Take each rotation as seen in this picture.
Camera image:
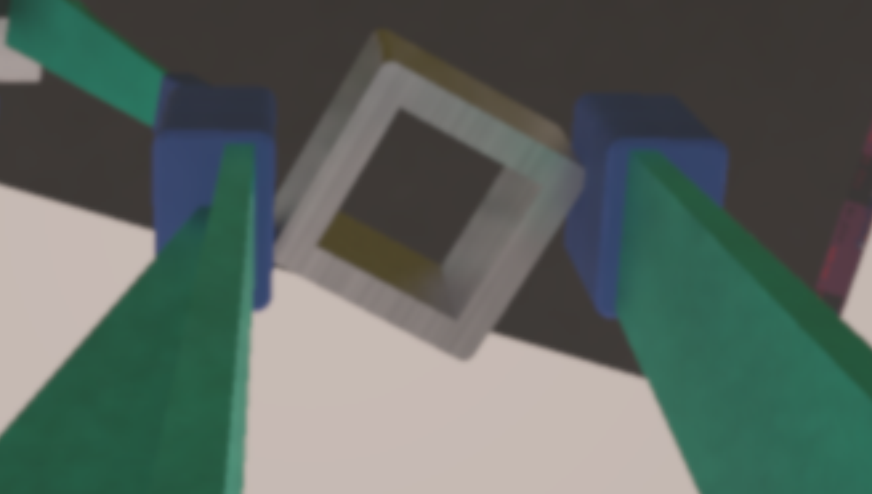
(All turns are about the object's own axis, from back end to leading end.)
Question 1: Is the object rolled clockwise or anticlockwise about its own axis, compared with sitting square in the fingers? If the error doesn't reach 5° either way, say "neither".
Clockwise
